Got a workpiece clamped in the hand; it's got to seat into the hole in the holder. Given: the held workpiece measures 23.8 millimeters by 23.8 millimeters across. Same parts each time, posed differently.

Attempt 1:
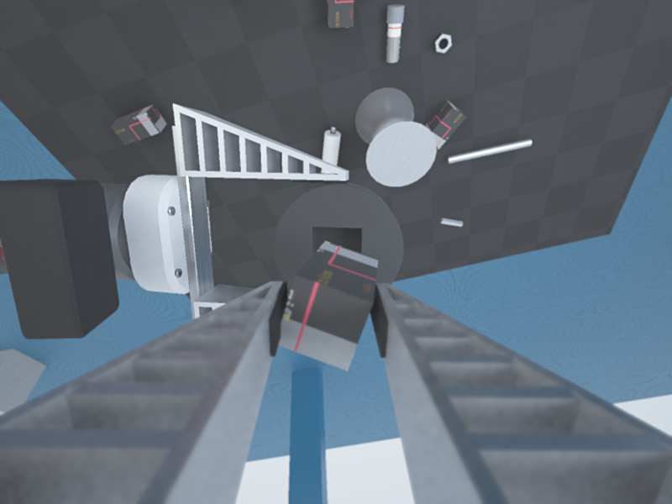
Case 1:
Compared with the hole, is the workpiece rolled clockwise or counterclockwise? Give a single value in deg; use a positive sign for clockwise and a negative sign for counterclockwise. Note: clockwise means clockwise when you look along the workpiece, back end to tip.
16
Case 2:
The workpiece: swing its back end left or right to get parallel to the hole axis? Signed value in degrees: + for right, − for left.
6
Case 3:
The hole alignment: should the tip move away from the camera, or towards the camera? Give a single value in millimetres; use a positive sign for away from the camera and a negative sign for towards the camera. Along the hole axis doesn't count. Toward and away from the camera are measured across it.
-2.7
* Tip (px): [343, 274]

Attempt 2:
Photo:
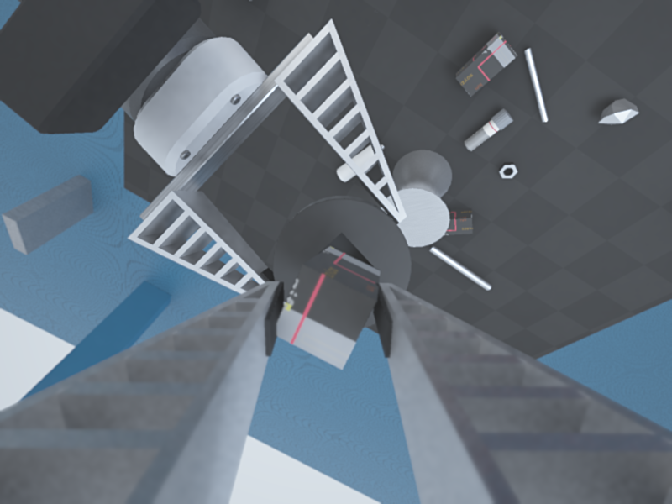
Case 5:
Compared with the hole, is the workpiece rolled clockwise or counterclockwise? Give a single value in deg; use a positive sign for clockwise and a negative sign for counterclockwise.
-23
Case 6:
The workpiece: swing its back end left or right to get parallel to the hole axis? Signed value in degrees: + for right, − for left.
7
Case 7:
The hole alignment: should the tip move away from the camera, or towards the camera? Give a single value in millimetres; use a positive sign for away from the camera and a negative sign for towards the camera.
-1.7
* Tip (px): [343, 282]

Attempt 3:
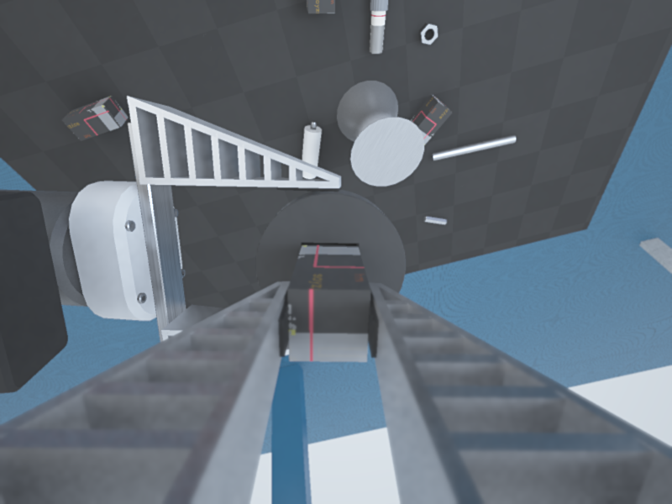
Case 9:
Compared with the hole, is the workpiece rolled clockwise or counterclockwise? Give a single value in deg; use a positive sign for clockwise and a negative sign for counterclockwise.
0
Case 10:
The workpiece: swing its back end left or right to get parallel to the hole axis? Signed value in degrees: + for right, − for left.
0
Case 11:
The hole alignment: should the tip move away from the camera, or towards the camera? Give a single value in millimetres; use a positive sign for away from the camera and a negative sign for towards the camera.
0.0
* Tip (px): [329, 271]

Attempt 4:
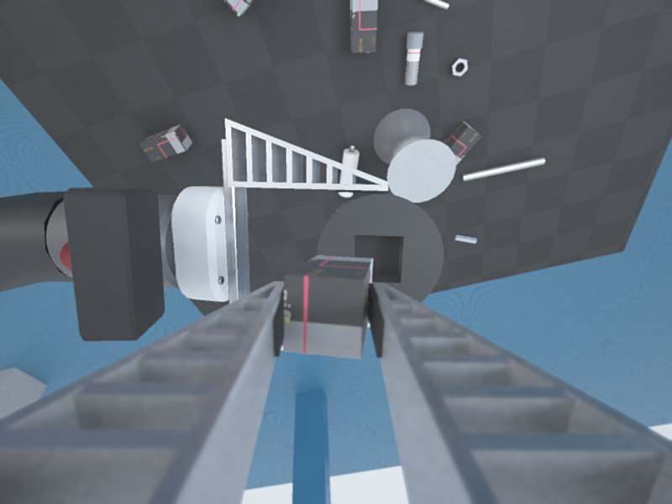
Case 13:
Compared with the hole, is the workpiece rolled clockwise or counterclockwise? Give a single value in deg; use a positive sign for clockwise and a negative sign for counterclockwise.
0
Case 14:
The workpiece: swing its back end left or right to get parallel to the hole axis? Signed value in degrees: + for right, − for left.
5
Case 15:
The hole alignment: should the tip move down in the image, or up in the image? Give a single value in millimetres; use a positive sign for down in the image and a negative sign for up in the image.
-3.9
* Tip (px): [344, 283]

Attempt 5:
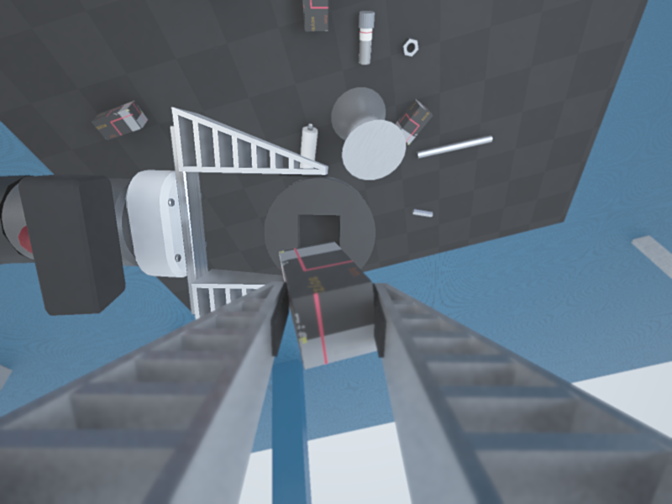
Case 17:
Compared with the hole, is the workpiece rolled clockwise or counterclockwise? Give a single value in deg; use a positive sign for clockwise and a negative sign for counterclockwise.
-8
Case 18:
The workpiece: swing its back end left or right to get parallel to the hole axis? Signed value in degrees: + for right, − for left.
-13
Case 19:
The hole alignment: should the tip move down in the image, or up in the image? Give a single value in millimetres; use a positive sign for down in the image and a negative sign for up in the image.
-2.7
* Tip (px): [310, 272]

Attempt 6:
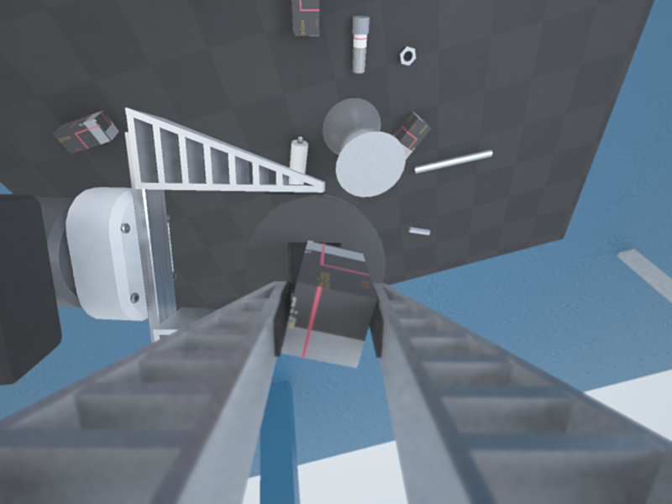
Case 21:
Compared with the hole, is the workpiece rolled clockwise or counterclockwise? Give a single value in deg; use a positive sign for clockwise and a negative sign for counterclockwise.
12
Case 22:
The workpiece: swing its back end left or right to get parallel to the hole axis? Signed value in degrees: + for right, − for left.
2
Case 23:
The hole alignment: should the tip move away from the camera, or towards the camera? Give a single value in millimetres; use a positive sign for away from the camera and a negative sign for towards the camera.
2.0
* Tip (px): [329, 271]
